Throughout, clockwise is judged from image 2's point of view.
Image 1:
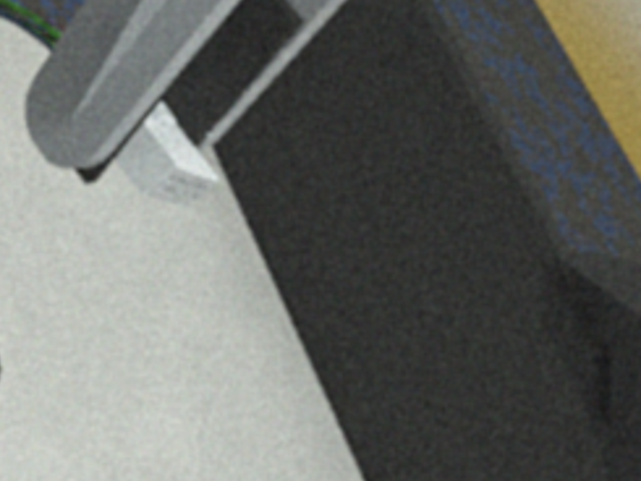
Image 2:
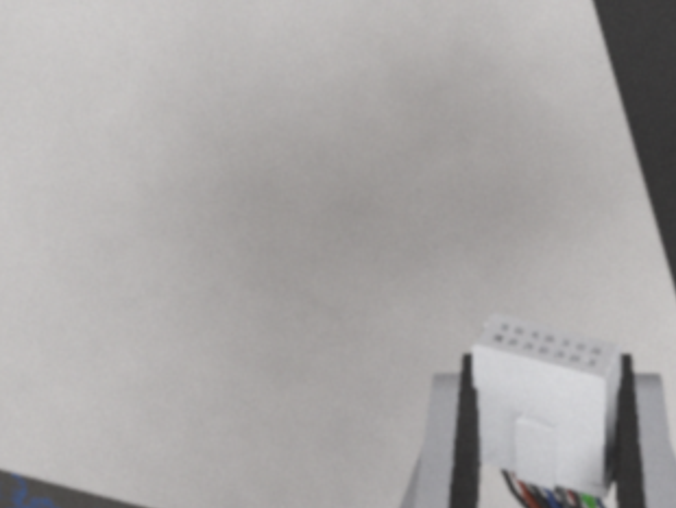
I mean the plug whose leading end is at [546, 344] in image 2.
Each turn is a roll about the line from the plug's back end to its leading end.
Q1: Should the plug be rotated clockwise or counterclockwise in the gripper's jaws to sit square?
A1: counterclockwise
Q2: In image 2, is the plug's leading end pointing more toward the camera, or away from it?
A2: toward
